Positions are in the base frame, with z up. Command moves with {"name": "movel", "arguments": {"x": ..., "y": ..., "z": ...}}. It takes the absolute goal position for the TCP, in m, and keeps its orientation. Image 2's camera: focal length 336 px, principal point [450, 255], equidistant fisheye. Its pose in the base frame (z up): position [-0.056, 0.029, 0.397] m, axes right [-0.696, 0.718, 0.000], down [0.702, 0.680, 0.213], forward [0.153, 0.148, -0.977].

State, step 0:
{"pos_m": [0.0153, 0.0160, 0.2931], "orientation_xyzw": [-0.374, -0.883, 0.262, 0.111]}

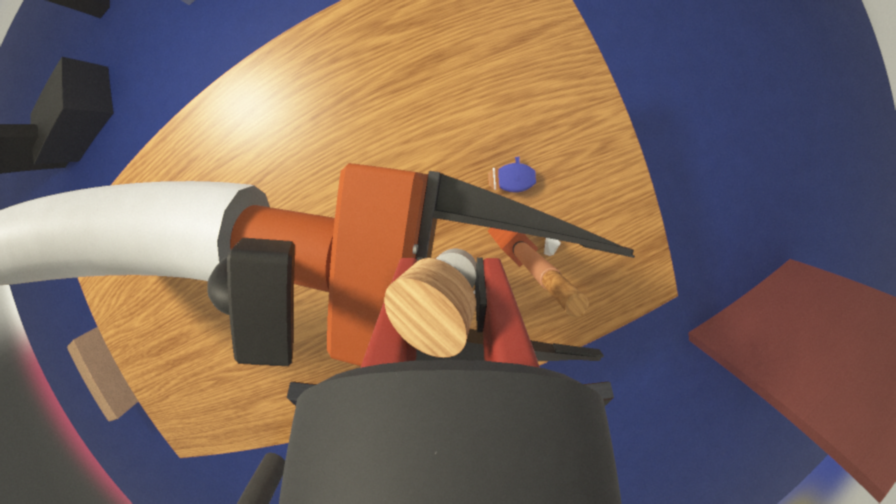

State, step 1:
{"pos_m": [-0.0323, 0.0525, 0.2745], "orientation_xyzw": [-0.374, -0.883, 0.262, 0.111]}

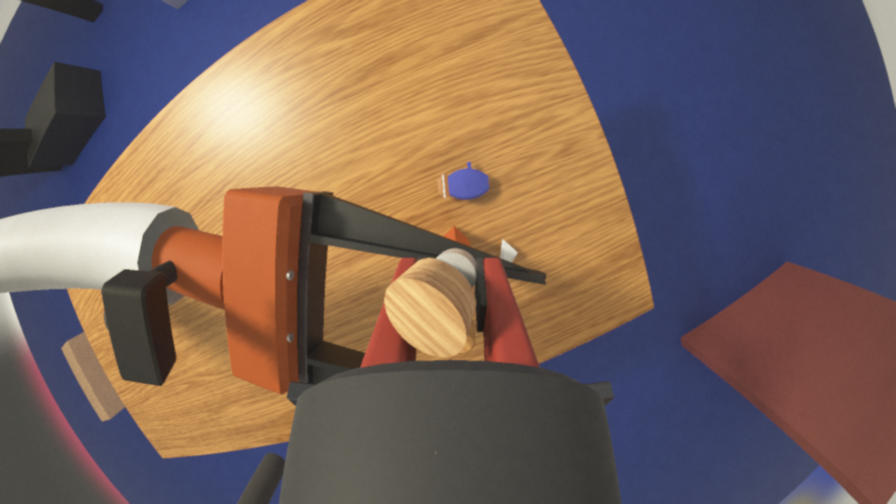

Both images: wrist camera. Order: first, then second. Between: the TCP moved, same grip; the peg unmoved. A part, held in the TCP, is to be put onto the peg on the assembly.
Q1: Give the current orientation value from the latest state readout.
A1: [-0.374, -0.883, 0.262, 0.111]
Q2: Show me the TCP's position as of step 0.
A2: [0.0153, 0.0160, 0.2931]
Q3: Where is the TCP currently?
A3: [-0.0323, 0.0525, 0.2745]
